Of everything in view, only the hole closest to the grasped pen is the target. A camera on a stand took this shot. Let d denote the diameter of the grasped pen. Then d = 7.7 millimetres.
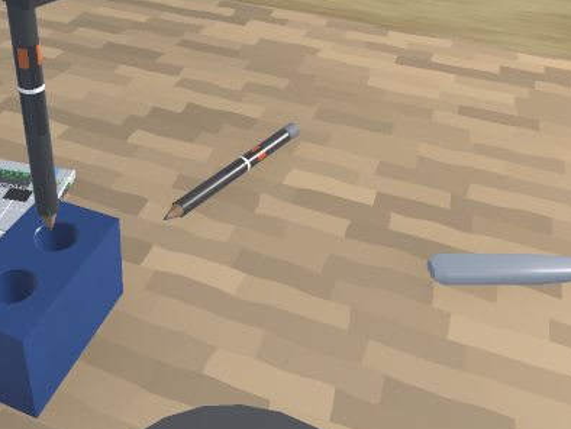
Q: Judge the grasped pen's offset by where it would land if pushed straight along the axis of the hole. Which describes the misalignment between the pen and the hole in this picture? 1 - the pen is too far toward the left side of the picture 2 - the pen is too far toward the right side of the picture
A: 1
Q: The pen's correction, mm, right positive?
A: 1.7 mm
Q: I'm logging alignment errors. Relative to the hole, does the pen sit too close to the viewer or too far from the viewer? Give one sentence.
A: It sits too close to the viewer.
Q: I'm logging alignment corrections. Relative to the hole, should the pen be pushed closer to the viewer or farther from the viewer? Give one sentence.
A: It should be pushed farther from the viewer.
